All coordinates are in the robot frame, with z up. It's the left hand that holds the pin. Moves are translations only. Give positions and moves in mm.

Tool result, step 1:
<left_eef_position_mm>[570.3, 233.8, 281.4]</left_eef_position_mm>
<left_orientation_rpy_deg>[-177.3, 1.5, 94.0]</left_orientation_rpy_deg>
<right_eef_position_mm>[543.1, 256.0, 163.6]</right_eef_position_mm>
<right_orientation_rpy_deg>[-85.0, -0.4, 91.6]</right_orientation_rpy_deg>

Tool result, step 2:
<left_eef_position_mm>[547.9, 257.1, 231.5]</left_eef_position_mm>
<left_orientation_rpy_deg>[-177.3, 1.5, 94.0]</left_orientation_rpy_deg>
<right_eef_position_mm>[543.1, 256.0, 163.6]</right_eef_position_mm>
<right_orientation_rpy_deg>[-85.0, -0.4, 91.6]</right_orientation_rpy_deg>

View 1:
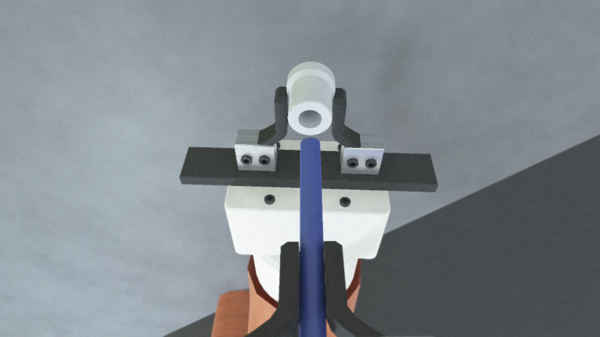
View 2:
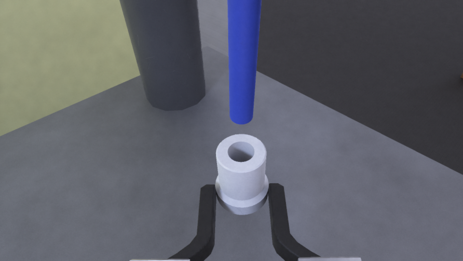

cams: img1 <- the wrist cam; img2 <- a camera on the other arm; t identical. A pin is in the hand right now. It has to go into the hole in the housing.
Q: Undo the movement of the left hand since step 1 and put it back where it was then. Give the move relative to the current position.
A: [22.4, -23.3, 49.9]
